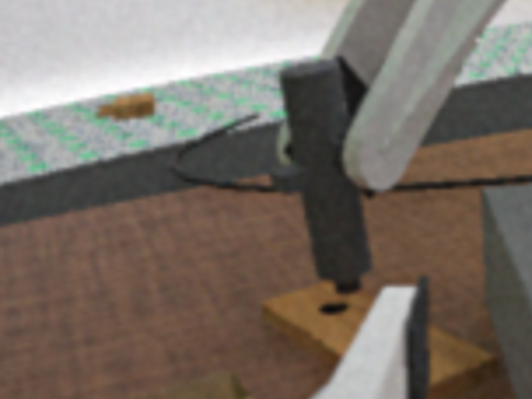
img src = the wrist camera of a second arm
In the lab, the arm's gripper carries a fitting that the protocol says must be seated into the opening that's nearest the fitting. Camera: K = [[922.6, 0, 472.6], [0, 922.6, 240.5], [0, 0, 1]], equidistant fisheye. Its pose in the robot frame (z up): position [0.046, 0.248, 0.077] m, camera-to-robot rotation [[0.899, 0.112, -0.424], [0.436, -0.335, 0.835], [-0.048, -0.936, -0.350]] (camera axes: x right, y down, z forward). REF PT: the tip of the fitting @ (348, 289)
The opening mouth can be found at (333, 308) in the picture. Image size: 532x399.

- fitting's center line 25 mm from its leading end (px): (331, 197)
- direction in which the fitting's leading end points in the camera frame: [0.12, 0.91, 0.39]
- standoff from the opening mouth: 6 mm
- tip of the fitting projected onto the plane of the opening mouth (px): (350, 309)
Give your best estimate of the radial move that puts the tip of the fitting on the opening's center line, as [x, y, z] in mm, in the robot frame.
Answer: [-4.8, -0.8, 0.0]
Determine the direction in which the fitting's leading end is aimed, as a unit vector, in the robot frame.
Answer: [0.04, 0.08, -1.00]
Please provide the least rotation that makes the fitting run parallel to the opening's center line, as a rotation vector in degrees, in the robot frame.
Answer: [-4, 2, 0]
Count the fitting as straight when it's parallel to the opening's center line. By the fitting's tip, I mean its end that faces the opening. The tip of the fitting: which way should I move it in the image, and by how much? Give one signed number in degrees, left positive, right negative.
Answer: 4°
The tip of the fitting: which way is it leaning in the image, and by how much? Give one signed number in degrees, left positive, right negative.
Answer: -4°
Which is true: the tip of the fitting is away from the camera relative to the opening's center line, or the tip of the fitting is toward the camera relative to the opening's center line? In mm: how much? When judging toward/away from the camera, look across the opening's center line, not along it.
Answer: Unclear from this view: somewhere between 4 mm toward and 6 mm away. I'd look again from closer, or from another side.
